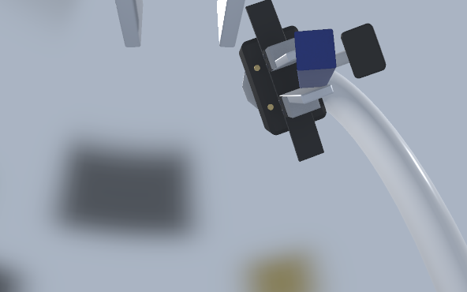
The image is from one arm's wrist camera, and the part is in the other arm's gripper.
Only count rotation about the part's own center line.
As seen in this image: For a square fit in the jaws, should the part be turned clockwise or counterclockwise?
Counterclockwise
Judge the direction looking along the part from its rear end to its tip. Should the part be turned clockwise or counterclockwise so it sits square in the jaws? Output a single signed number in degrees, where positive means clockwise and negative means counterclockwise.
16
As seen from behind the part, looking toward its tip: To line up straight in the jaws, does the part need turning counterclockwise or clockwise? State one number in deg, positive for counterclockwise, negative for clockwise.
-16
